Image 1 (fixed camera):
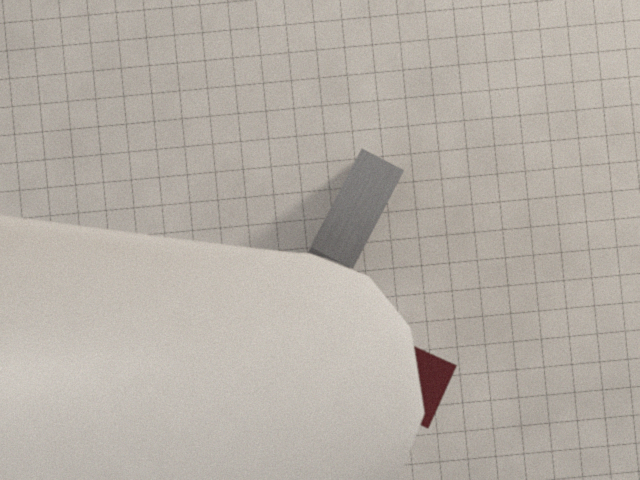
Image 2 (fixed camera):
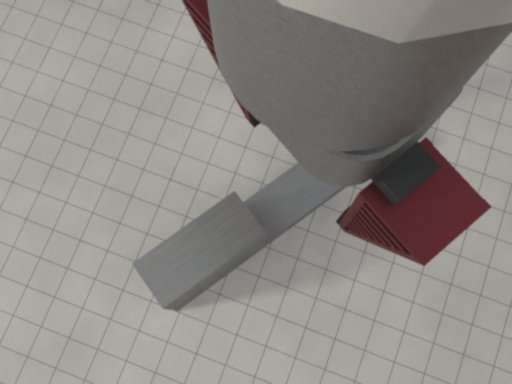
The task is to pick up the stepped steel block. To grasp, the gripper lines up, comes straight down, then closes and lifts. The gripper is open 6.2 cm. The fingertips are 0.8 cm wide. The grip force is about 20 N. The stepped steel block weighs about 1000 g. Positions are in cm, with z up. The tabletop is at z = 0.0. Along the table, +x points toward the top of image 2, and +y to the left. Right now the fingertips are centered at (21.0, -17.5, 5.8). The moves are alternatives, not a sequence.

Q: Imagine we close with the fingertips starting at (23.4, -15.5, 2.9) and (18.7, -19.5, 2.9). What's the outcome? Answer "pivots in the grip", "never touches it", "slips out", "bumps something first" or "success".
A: never touches it

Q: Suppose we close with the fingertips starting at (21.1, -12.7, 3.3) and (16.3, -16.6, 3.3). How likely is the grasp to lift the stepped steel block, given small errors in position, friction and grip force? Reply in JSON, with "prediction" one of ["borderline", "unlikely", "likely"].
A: {"prediction": "likely"}

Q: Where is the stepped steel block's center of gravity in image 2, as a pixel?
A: (242, 229)

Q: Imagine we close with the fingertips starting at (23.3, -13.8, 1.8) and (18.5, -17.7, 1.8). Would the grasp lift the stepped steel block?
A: No

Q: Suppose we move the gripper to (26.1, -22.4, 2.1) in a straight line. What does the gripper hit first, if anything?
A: Nothing

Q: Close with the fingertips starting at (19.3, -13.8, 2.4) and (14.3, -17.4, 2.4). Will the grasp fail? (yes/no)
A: yes

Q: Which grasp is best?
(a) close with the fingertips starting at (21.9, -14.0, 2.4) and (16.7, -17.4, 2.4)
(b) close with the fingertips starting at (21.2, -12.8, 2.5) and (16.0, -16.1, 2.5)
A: (b)

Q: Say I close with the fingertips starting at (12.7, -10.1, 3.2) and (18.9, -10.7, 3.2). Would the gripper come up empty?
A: Yes

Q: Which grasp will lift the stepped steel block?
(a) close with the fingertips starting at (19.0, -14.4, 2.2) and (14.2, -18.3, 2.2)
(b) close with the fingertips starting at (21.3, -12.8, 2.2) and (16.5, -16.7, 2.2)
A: (b)
